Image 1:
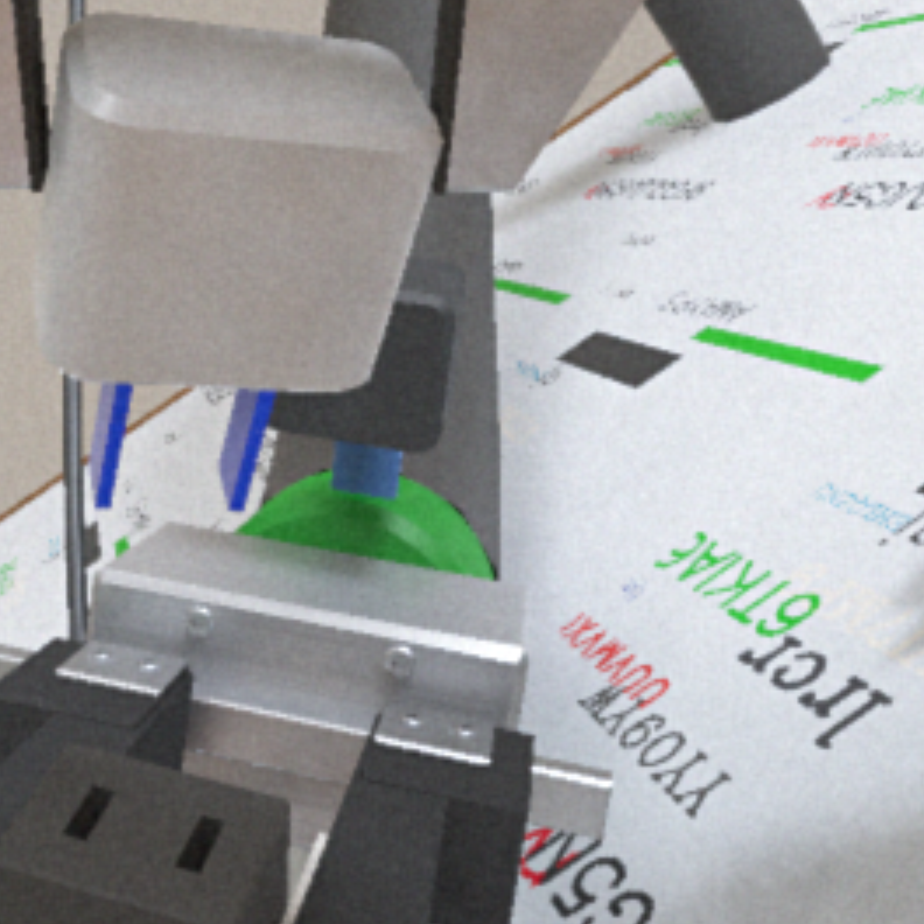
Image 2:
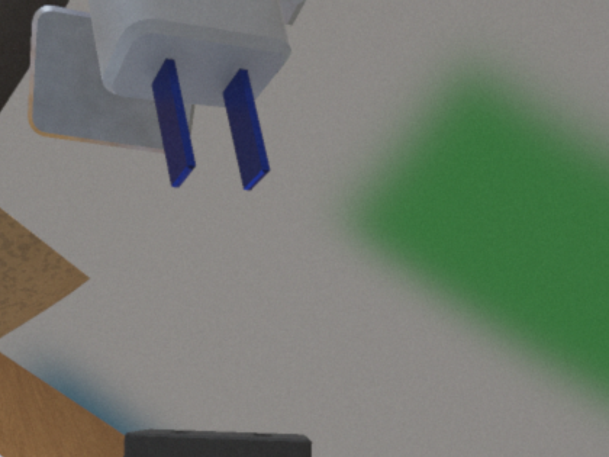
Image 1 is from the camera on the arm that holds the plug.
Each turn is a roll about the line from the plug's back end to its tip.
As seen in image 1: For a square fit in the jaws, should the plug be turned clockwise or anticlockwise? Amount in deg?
10° clockwise
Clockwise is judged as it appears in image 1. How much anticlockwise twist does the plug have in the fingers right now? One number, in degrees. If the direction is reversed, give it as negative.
10
